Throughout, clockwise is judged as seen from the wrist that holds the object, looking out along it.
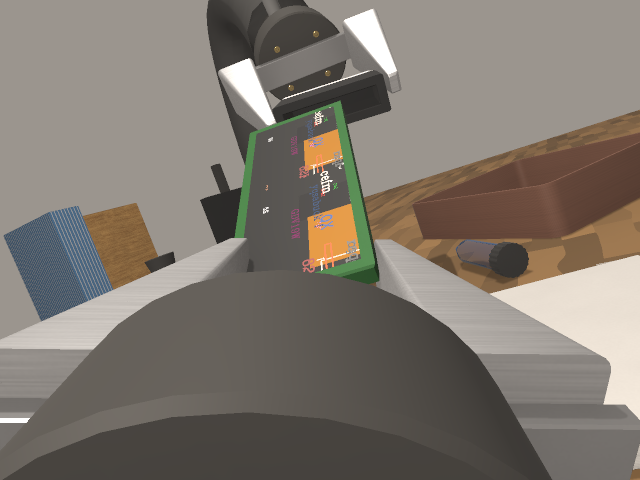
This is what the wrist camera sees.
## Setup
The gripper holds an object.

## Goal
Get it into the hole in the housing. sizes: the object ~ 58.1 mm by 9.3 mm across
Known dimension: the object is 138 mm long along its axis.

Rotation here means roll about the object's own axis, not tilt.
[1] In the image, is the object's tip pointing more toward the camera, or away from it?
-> away
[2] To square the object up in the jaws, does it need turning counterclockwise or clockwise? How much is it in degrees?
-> 20° clockwise
